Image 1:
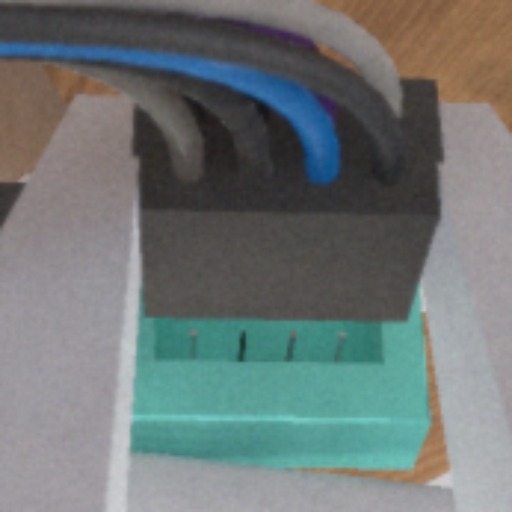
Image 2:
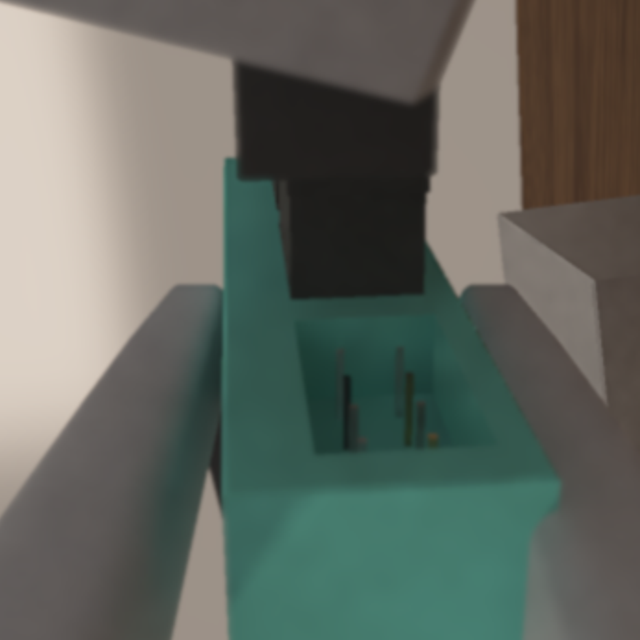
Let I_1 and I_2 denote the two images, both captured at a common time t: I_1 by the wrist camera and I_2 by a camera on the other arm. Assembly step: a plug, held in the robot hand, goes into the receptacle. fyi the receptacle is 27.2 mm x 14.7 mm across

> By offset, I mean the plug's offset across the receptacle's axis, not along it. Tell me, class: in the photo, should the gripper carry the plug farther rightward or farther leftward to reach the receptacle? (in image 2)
It should carry it farther rightward.

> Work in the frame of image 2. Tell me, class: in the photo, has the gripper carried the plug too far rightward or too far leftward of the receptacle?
It has carried it too far leftward.

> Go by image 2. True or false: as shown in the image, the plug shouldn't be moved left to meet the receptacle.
True
